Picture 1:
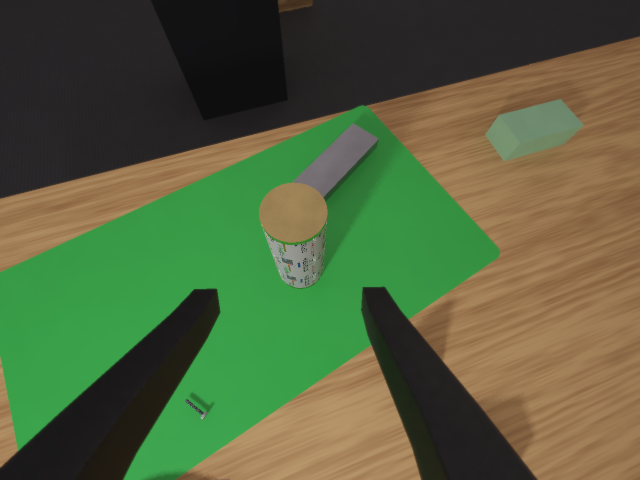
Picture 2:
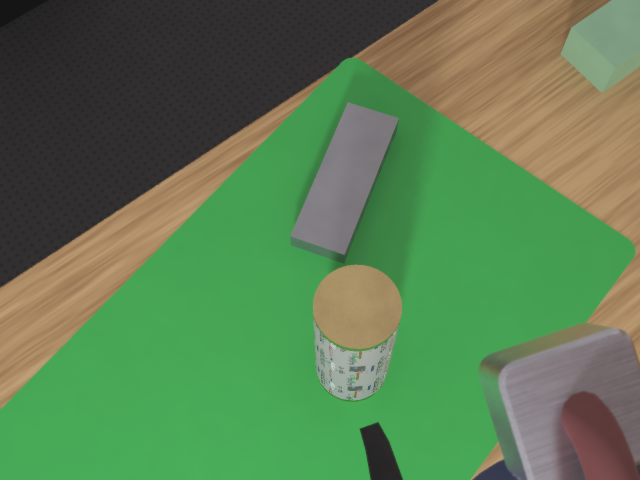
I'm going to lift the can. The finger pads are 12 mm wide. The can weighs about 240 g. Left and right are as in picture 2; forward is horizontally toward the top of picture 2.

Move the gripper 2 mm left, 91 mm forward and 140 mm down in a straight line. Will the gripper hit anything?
Yes.
